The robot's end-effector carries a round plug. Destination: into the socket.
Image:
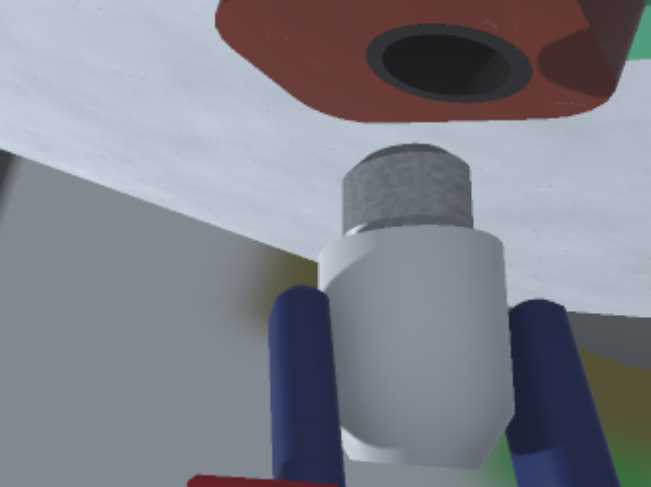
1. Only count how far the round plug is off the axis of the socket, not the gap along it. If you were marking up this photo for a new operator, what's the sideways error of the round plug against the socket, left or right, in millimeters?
Left, 1.0 mm
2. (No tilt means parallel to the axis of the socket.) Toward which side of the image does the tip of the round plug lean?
Left
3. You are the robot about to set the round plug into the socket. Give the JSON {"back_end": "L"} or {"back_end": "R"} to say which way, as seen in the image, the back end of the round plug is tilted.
{"back_end": "R"}
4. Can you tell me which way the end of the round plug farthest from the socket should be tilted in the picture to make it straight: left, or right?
Left
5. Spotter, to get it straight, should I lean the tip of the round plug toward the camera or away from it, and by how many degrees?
Toward the camera, 9°
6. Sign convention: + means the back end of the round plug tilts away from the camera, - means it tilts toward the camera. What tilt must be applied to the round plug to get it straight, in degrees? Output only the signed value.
+9
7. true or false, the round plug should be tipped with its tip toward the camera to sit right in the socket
true
